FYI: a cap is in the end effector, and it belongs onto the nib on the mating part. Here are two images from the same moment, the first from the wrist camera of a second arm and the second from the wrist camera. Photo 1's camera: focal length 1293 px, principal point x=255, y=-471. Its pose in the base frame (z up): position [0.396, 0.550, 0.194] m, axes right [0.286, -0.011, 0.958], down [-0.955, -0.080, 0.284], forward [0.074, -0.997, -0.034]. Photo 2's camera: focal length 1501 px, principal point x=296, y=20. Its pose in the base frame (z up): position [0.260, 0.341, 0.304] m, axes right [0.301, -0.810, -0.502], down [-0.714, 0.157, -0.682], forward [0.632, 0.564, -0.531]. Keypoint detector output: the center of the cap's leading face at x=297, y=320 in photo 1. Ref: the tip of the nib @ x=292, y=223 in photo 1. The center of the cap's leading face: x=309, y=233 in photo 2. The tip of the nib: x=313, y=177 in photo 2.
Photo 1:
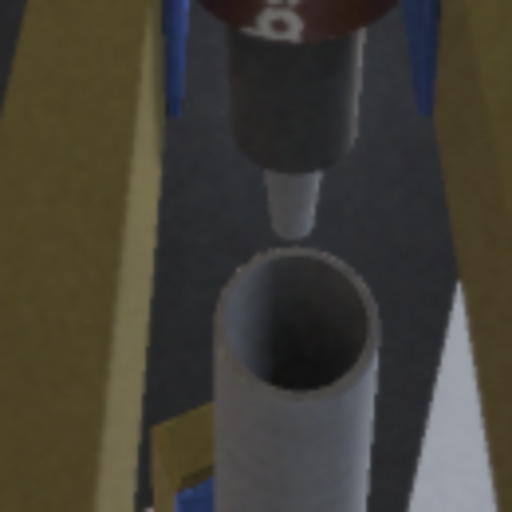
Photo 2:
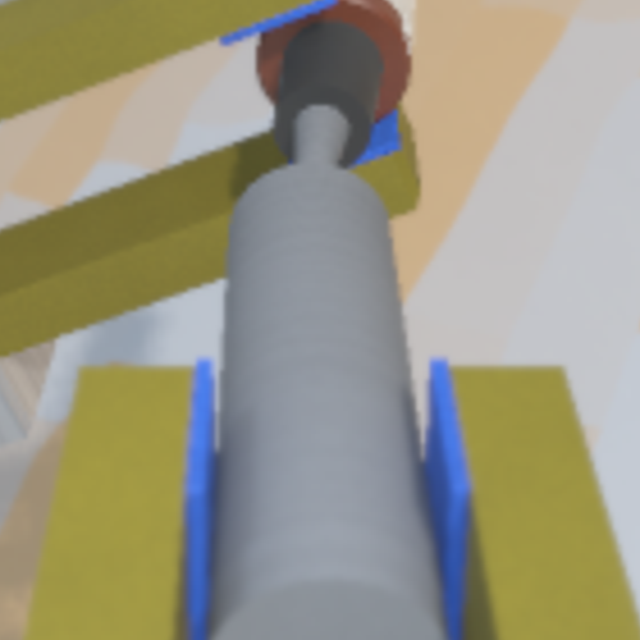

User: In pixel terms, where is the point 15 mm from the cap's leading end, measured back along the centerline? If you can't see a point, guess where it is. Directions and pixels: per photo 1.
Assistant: x=293, y=422
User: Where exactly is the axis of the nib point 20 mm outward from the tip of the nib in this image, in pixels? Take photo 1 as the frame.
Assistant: x=289, y=392
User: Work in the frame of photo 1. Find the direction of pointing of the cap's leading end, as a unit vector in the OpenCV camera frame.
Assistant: [0.01, -0.91, -0.40]
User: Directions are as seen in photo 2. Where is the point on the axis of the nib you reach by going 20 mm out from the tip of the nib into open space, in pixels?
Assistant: x=294, y=288
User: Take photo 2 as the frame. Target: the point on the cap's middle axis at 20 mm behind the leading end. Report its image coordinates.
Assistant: x=314, y=355
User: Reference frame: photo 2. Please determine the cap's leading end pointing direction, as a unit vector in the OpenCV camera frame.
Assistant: [-0.01, -0.37, 0.93]
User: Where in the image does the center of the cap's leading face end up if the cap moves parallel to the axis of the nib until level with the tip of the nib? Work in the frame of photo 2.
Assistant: x=320, y=169
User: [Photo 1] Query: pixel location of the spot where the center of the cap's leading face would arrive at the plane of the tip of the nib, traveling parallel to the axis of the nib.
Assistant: x=299, y=213
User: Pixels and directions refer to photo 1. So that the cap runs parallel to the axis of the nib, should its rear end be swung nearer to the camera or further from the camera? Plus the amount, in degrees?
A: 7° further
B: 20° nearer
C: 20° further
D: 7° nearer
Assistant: D
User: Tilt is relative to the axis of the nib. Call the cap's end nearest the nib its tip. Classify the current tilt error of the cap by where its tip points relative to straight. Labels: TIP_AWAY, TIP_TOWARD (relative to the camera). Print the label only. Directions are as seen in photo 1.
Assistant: TIP_TOWARD
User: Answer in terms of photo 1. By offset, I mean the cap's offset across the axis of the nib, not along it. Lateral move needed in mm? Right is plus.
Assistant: -0.6 mm
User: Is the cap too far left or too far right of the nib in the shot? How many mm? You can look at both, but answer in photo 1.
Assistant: Right, 0.6 mm
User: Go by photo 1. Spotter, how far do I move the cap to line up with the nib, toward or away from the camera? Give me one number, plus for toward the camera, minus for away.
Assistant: +1.1 mm
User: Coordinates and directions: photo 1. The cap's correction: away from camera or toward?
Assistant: Toward the camera.
